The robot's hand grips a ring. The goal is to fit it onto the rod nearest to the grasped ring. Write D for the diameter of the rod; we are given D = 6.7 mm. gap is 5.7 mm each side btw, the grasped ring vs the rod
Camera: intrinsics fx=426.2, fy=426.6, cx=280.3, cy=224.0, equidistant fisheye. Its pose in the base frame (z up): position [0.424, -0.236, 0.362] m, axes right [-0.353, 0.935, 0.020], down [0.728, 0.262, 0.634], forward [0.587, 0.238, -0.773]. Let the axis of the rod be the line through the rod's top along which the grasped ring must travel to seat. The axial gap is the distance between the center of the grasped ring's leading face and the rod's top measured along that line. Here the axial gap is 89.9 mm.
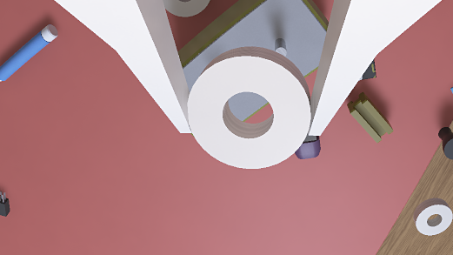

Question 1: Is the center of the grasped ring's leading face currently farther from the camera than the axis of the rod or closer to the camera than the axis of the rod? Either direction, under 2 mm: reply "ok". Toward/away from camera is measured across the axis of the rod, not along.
closer
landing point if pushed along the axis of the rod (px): [258, 41]
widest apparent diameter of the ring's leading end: 115 px
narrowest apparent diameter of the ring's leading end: 105 px
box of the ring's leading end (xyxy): [195, 46, 310, 152]
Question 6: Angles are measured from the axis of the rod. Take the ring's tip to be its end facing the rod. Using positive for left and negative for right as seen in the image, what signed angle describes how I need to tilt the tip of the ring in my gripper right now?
4°
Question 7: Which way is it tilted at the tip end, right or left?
right
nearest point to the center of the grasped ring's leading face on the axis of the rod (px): [285, 118]
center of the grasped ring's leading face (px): [251, 101]
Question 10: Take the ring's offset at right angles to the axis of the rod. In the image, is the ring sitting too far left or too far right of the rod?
Left
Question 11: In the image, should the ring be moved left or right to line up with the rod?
Right
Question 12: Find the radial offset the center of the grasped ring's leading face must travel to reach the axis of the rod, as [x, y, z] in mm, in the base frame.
[2.3, 14.3, 0.0]
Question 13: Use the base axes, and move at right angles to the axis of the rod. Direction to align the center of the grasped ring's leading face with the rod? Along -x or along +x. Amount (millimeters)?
2.3 mm +x
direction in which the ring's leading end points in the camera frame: [0.05, -0.63, 0.78]
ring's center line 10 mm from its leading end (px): [248, 112]
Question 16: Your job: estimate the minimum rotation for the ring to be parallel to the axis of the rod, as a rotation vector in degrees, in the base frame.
[-4, -1, 0]
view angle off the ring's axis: 23°
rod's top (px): [280, 52]
